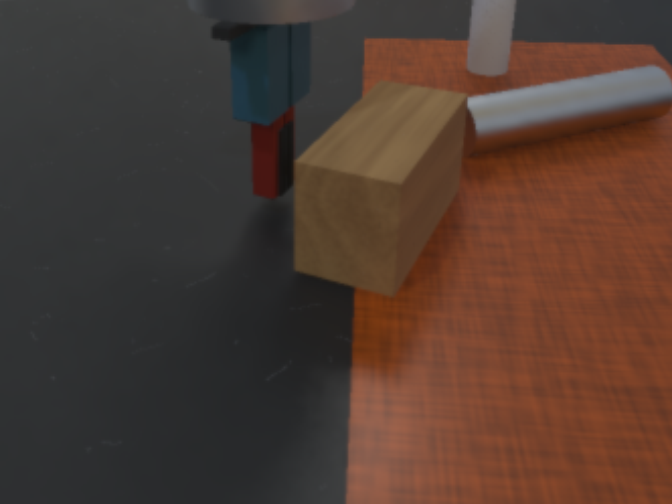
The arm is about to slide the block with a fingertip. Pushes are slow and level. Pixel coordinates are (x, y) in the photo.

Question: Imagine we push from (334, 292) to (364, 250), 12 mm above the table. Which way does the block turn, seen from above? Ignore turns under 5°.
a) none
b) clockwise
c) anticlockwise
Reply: a
